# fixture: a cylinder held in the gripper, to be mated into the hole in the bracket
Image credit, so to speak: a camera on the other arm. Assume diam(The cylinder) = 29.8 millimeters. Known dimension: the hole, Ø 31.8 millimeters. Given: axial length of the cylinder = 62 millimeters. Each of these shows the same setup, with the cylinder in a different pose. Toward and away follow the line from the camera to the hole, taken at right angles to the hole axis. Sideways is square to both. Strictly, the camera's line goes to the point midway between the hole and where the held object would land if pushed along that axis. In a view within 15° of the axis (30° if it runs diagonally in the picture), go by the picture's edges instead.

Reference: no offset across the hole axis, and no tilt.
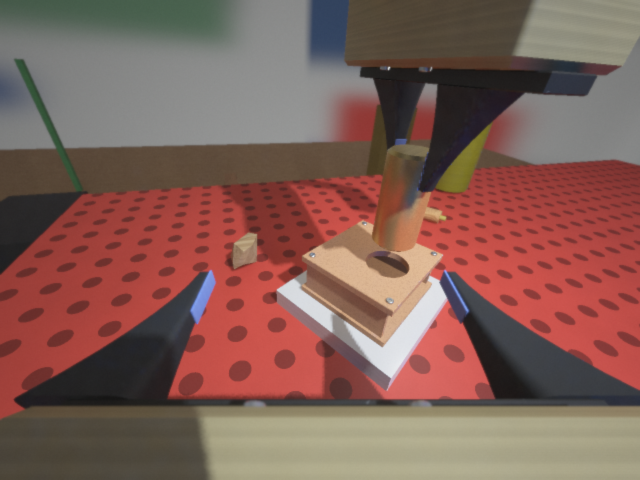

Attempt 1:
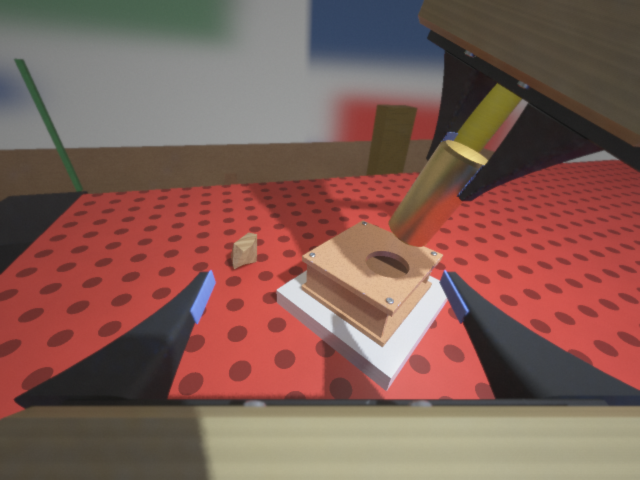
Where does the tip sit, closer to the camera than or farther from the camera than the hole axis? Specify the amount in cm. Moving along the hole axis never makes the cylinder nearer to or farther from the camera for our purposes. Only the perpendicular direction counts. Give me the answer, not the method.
Farther, 0.60 cm

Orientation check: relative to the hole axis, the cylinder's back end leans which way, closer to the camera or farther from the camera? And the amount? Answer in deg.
Closer, 3 deg

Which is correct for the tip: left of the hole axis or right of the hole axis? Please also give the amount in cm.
Right, 0.76 cm

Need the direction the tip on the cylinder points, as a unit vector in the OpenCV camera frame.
[-0.32, 0.70, 0.63]

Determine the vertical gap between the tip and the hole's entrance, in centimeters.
2.51 cm

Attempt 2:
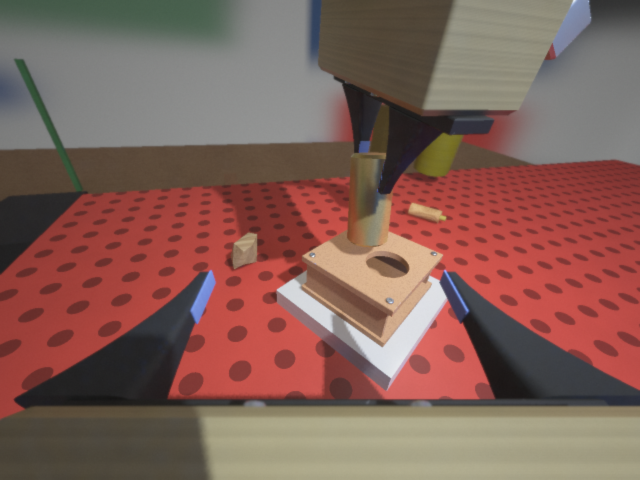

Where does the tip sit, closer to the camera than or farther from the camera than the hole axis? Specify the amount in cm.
Farther, 0.68 cm

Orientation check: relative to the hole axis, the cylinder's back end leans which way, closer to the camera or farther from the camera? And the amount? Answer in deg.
Farther, 10 deg

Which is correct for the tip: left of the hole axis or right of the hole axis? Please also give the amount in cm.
Left, 1.79 cm

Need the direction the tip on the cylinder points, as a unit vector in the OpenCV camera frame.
[0.00, 0.93, 0.36]

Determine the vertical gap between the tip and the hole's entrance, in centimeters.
1.18 cm
